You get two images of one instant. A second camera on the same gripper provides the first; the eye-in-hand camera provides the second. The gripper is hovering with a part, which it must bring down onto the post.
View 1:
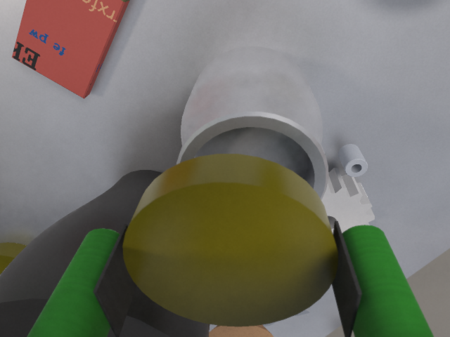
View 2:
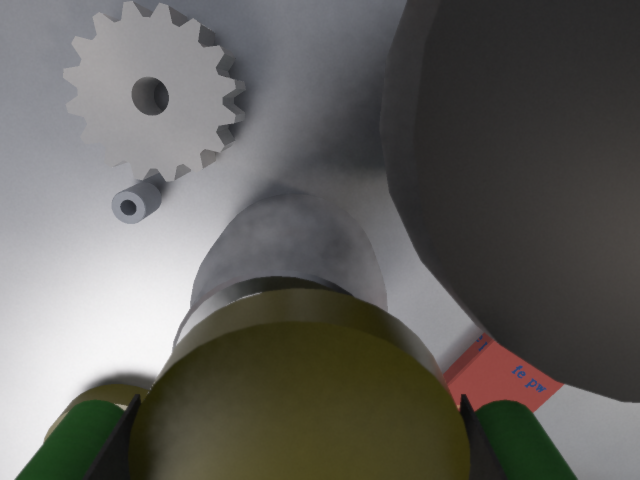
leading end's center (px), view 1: [230, 233]
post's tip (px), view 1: [250, 183]
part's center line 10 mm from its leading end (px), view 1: [228, 263]
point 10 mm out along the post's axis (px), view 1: [250, 204]
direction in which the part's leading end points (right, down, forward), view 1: [0.07, -0.56, 0.83]
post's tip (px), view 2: [280, 374]
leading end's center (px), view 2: [302, 423]
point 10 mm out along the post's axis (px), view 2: [275, 404]
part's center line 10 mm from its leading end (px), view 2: [299, 467]
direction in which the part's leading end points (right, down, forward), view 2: [0.00, -0.30, 0.96]
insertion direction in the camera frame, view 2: [0.00, -0.30, 0.96]
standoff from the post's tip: 19.0 mm
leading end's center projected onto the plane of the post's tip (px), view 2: [305, 363]
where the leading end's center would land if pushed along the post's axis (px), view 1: [233, 191]
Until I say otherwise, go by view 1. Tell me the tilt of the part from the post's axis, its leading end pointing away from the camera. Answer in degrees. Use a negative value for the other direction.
0.0
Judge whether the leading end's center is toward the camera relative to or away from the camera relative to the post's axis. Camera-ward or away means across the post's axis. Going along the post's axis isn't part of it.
away
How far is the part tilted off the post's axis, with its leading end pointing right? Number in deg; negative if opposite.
0.0
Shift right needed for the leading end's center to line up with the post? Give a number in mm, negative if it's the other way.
5.3
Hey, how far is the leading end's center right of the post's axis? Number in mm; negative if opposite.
-5.3
